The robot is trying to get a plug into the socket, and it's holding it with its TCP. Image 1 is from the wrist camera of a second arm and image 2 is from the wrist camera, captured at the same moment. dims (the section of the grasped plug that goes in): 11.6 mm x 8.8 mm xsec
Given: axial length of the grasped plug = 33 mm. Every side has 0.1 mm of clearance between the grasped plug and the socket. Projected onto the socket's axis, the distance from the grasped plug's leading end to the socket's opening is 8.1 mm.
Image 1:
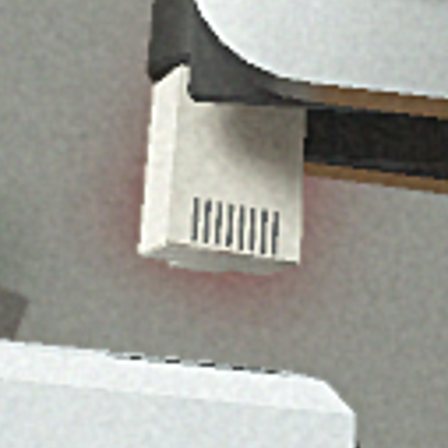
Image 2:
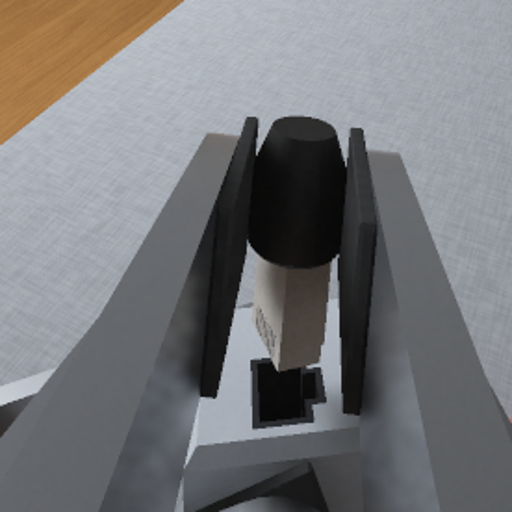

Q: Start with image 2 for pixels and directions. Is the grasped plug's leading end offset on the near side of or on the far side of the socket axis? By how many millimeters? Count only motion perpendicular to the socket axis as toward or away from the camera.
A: 1.3 mm to the near side
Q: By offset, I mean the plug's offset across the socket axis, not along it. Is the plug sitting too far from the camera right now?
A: No
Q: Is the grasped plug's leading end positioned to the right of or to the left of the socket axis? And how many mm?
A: 0.8 mm right
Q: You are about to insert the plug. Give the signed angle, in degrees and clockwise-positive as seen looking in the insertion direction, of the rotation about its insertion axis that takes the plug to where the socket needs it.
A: +18°
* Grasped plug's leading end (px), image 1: [218, 260]
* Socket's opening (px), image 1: [194, 364]
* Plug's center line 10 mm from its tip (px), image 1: [225, 141]
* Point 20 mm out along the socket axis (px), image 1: [213, 113]
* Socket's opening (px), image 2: [280, 389]
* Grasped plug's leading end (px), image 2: [284, 342]
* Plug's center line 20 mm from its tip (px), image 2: [296, 210]
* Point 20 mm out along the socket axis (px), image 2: [275, 259]
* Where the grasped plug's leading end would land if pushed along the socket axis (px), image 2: [286, 395]
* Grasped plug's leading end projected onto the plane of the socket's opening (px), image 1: [210, 365]
